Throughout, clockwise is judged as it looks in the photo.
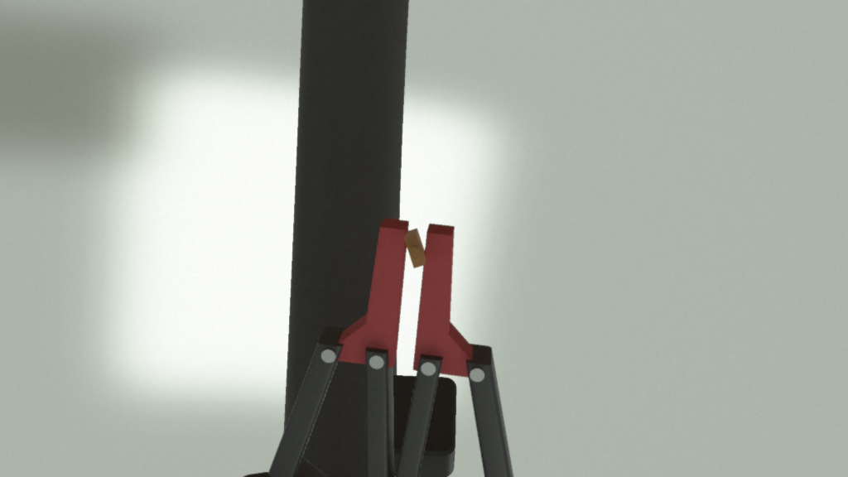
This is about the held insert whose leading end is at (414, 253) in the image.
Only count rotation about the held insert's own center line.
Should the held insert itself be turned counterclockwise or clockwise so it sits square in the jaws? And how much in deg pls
clockwise, 24°
